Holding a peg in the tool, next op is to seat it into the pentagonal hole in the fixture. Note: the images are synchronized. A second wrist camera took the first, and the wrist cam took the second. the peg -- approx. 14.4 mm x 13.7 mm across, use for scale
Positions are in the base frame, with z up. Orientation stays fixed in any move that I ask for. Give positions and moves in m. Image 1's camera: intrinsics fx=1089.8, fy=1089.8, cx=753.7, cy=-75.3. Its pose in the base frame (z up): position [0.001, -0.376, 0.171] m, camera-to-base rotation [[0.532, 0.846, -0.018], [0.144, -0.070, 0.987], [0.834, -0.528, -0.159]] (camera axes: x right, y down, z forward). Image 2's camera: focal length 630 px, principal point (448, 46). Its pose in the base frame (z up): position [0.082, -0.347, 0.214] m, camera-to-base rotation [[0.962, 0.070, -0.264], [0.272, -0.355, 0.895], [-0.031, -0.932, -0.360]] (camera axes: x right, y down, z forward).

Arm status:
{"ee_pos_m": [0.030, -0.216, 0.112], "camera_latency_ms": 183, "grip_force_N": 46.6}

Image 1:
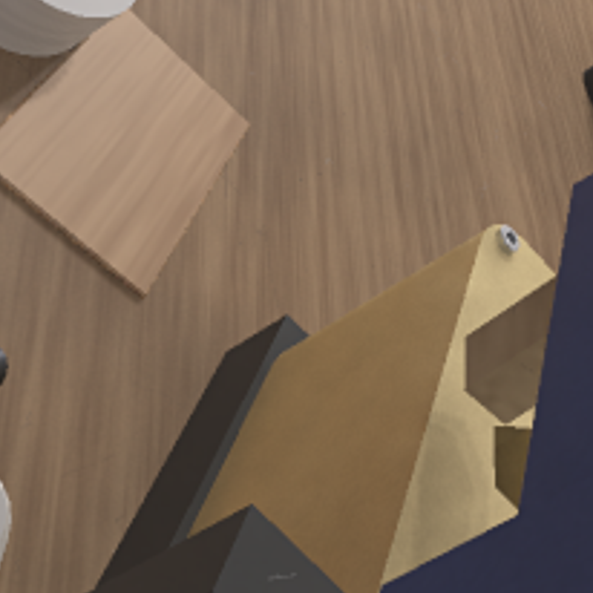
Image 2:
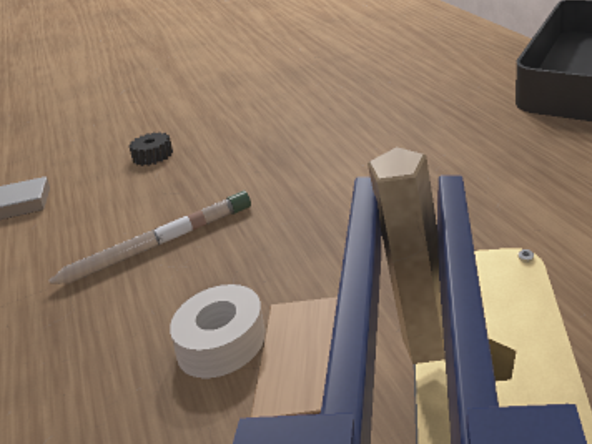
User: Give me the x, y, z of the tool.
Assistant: [0.030, -0.216, 0.112]

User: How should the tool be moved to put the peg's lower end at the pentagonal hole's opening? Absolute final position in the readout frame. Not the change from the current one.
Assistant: [0.046, -0.211, 0.105]
